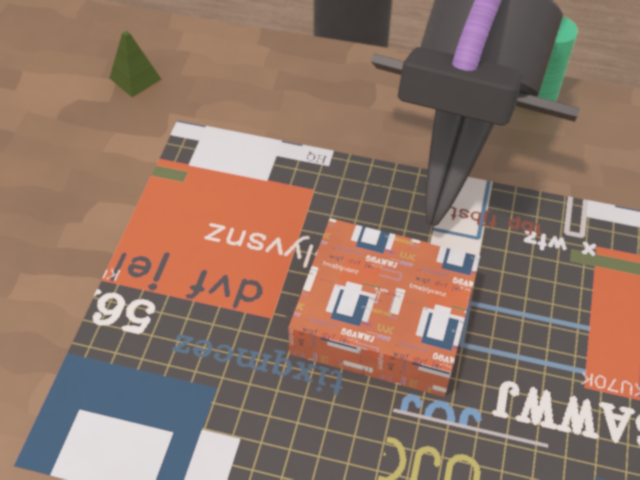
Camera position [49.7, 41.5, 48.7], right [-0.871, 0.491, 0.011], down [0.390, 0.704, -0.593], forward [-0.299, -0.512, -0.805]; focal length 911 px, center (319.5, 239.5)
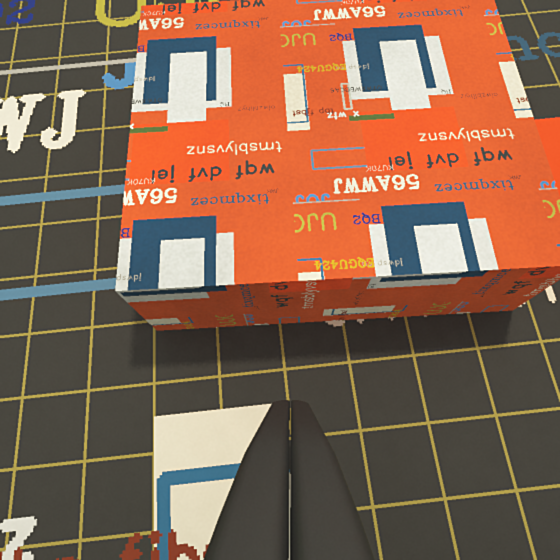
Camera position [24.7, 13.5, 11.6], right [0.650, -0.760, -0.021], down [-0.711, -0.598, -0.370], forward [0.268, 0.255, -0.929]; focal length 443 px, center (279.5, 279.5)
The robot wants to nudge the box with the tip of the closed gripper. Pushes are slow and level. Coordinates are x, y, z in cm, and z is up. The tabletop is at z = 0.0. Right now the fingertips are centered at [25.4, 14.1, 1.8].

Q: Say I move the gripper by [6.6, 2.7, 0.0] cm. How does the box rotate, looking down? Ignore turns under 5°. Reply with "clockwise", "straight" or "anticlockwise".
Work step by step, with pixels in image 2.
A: The push goes from [290, 409] to [371, 147].
In image 2, it goes mostly up.
The center of mass is at [325, 156]. Projected to the push's height, it's at [325, 150].
The push's line passes right of the center of mass.
Pushing up, right of the center of mass, turns it counterclockwise.
Answer: anticlockwise

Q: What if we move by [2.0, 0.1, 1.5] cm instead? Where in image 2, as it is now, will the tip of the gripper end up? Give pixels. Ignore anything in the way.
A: [352, 317]

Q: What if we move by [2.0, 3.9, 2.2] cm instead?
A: [204, 188]

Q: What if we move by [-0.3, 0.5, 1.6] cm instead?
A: [256, 396]

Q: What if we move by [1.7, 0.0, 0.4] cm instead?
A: [341, 344]

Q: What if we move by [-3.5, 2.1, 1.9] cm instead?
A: [52, 479]
